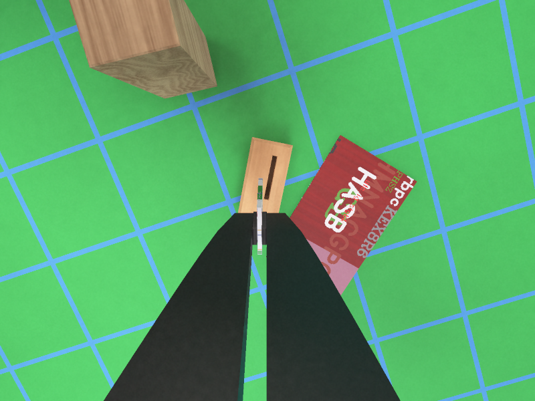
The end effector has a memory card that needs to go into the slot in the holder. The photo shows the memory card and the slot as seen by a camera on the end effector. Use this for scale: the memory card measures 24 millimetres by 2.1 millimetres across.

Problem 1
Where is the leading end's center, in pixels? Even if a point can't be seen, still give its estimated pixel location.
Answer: (260, 199)

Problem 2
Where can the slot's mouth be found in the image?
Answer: (270, 177)

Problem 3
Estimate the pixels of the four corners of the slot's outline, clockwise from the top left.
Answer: (272, 155), (277, 156), (268, 199), (263, 198)

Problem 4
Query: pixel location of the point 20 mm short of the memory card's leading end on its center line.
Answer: (260, 218)

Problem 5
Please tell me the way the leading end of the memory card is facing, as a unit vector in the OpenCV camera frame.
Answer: [0.00, -0.46, 0.89]

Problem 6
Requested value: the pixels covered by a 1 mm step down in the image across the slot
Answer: 1.8

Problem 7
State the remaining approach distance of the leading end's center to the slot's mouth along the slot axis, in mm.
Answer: Hard to tell from nearly end-on: about 0 to 15 mm. A side view would help.

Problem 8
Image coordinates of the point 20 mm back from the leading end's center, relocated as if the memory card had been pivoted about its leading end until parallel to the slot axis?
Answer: (260, 206)

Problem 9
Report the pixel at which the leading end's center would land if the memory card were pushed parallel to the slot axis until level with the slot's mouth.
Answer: (261, 195)

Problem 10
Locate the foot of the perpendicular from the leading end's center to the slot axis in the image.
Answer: (270, 180)

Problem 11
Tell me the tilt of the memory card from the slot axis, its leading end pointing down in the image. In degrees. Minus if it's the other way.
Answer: -16

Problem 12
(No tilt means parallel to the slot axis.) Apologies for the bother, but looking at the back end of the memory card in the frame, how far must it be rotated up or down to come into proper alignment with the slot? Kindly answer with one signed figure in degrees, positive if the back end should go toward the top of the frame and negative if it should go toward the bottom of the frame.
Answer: +16°

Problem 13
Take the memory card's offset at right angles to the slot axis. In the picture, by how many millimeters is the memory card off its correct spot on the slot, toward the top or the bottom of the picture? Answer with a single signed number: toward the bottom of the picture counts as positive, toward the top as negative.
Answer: +9.8 mm

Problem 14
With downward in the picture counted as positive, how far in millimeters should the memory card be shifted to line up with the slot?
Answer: -9.8 mm

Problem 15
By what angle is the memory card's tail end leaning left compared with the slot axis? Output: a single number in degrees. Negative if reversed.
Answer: 0

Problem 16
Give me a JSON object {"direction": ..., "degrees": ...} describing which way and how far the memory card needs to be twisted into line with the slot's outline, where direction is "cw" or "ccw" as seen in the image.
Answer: {"direction": "cw", "degrees": 11}
